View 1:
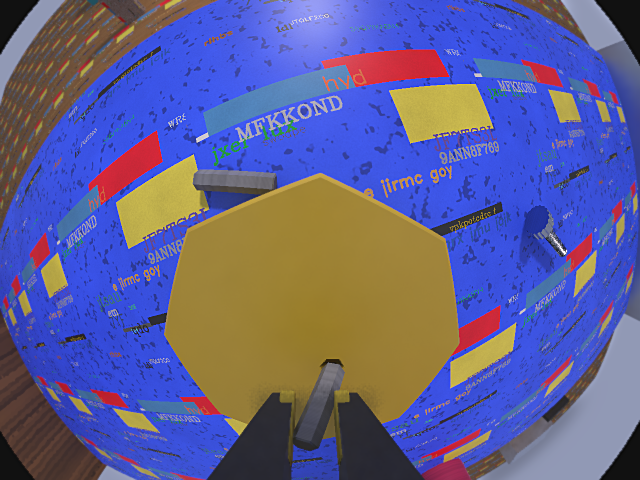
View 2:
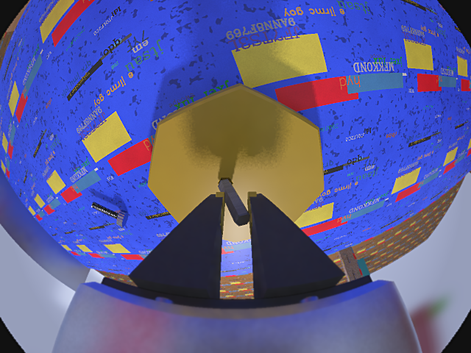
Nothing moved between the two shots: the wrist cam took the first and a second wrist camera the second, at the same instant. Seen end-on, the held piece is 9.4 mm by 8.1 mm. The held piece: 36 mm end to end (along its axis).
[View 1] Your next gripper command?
Tilt the held piece's rear end 19 deg right and 4 deg towards the camera, pivoting on its tip. Roll it 2 deg clockwise, as seen from its rear end. Shift the held piece 0.7 mm left. Then guide it straight in.
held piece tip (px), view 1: (333, 369)
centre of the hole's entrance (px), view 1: (331, 367)
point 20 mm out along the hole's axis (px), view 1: (336, 403)
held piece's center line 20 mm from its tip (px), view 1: (319, 407)
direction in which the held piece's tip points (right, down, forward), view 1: [0.30, -0.26, 0.92]
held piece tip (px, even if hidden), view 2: (224, 184)
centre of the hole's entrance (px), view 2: (225, 183)
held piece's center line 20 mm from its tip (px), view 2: (233, 201)
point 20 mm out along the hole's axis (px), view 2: (223, 204)
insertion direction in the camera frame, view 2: [0.01, -0.59, 0.81]
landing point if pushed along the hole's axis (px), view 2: (224, 183)
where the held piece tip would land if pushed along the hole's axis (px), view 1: (333, 367)
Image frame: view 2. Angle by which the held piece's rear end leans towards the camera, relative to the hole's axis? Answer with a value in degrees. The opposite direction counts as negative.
8
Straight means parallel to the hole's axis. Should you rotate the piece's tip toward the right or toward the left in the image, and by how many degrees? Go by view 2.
Toward the right, 18°
